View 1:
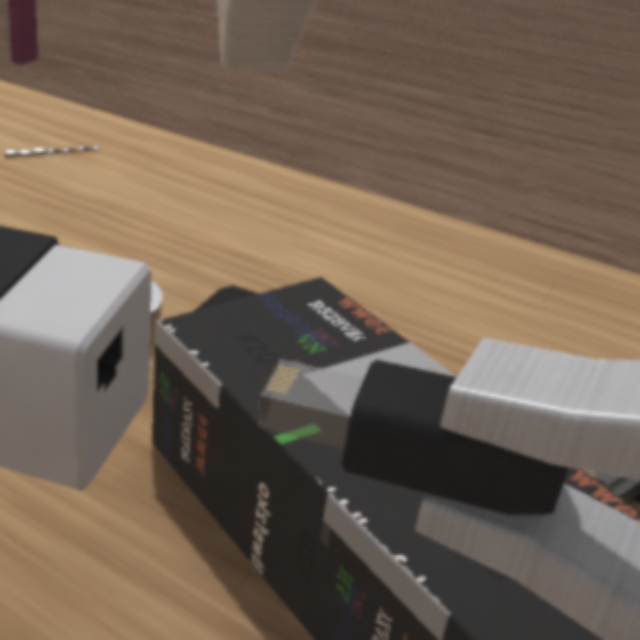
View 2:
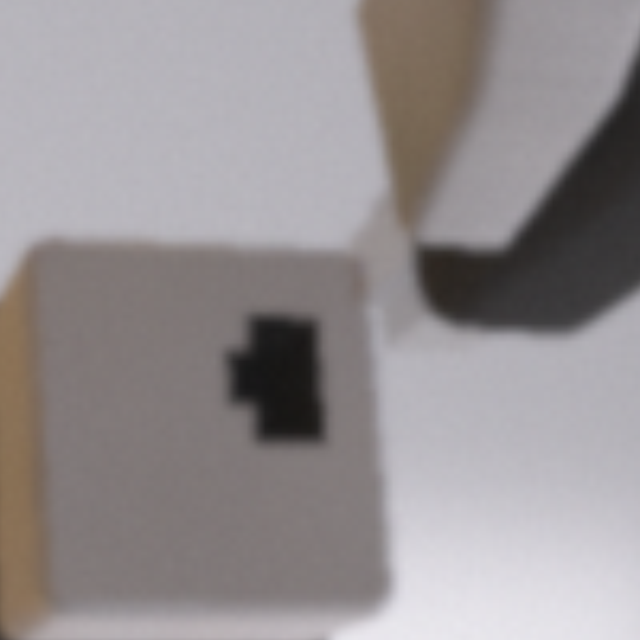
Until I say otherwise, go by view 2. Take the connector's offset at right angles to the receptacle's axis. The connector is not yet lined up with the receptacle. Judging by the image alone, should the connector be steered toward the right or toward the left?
Toward the left
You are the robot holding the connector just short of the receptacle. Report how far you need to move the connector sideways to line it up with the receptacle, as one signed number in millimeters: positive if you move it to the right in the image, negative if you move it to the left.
-1 mm
